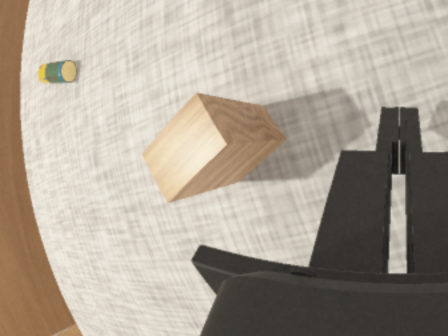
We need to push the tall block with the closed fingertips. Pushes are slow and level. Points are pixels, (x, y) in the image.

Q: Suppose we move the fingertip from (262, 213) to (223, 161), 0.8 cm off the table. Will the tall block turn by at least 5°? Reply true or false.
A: true
